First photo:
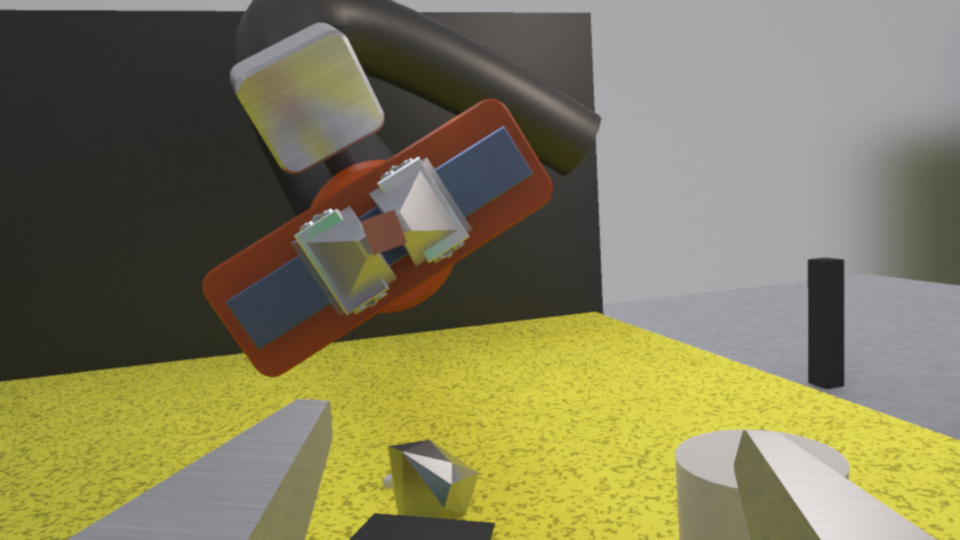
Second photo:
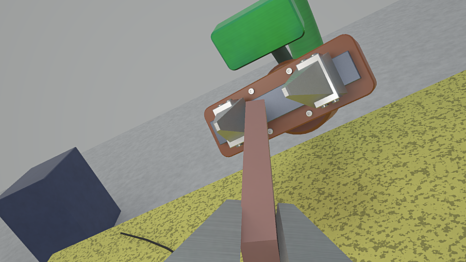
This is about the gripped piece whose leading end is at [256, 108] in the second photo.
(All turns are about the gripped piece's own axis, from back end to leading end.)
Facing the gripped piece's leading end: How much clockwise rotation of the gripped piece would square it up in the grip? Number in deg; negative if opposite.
-12

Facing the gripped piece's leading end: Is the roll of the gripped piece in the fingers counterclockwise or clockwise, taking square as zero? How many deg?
clockwise, 12 degrees
